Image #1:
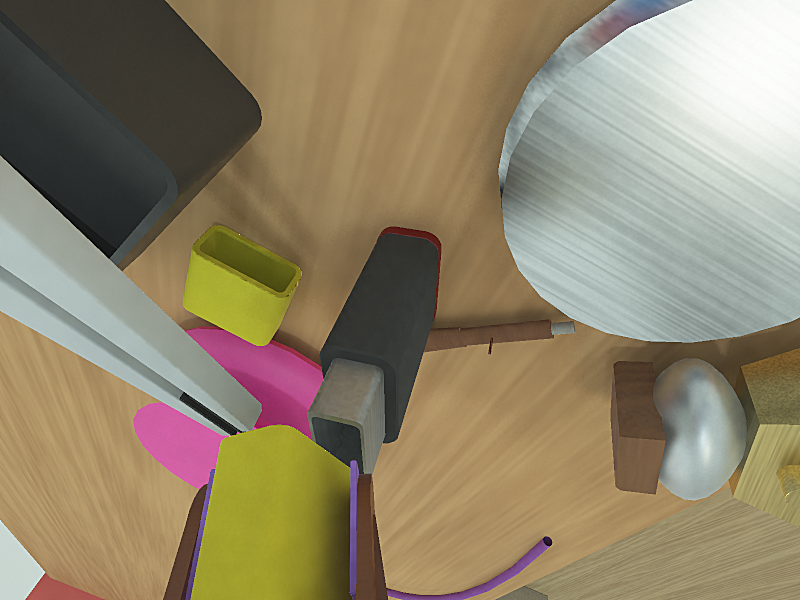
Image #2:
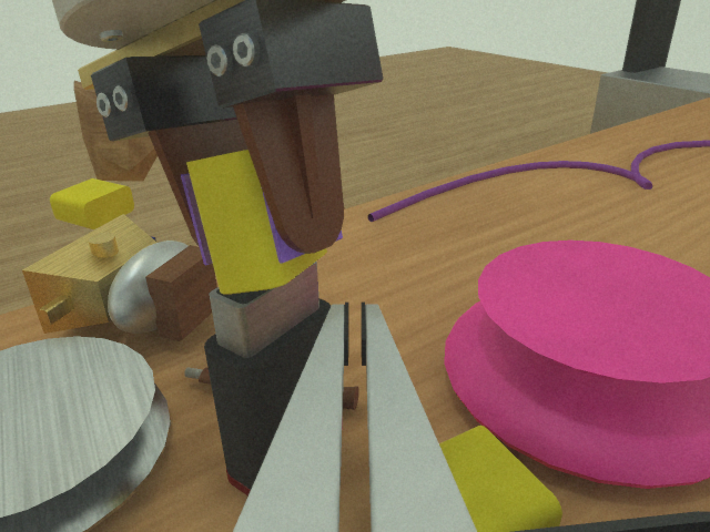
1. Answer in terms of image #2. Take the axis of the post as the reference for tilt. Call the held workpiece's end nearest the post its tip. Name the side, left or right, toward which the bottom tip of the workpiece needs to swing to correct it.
left
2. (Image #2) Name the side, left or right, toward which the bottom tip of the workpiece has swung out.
right
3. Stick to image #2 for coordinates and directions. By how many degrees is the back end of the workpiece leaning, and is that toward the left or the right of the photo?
7.2°, toward the left.
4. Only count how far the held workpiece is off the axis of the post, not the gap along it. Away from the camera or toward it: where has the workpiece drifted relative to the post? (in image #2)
Toward it
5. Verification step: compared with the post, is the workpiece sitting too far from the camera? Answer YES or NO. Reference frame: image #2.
NO
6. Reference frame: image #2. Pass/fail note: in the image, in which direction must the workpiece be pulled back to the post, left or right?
Left
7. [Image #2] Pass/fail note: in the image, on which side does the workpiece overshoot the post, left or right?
Right
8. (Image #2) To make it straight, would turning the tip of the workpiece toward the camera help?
No
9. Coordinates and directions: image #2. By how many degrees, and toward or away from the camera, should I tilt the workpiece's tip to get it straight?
18.2 degrees, away from the camera.
